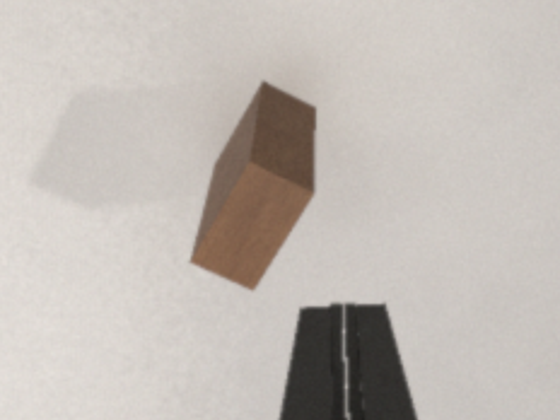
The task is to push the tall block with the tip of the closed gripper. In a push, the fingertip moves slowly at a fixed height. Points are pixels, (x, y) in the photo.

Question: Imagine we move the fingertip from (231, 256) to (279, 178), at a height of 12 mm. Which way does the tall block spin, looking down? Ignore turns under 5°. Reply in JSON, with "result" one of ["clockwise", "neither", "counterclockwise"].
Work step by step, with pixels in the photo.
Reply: In the photo, it goes mostly up.
The center of mass is at (258, 177). Projected to the push's height, it's at (262, 148).
The push's line passes right of the center of mass.
Pushing up, right of the center of mass, turns it counterclockwise.
Answer: {"result": "counterclockwise"}
